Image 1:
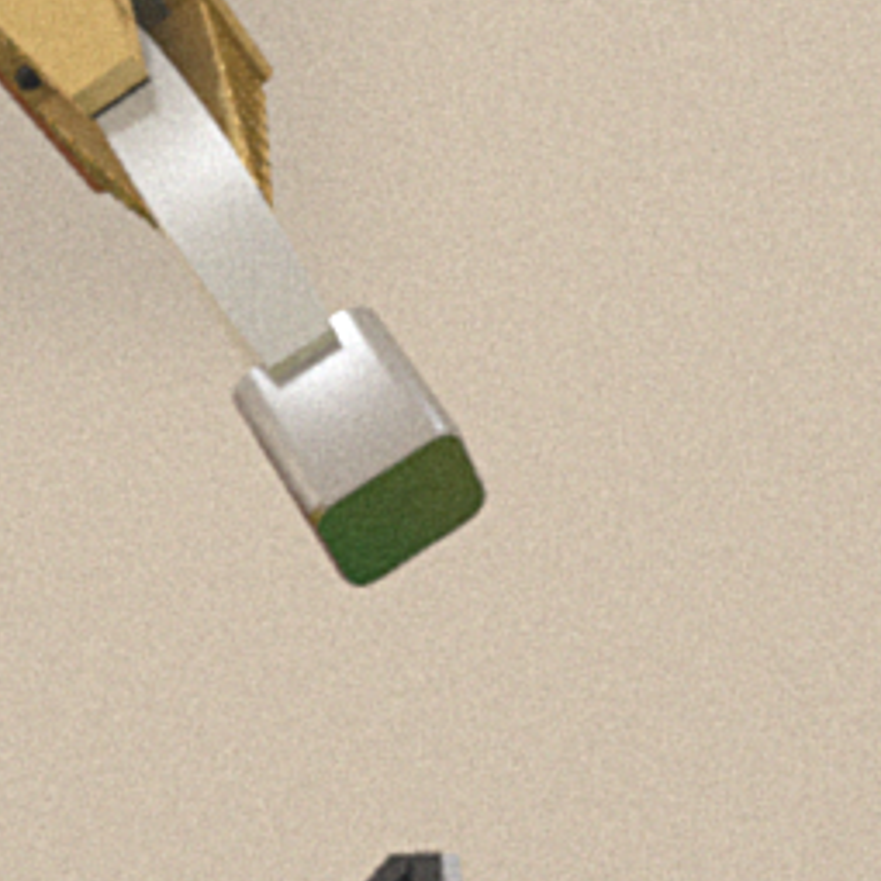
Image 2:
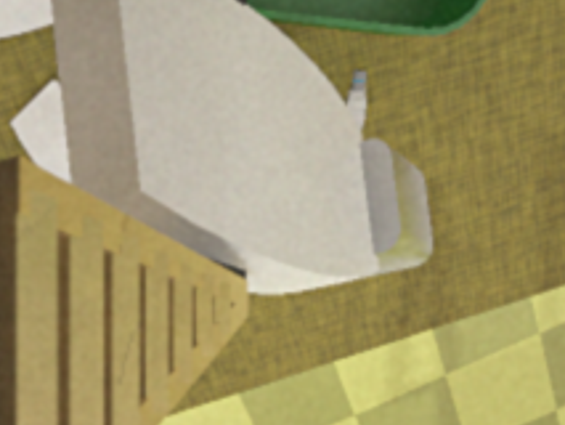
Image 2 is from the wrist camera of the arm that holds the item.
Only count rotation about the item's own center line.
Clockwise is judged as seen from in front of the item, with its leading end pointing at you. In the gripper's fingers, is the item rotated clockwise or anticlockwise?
Clockwise
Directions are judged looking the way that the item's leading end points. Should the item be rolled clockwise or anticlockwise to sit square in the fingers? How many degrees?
7° clockwise
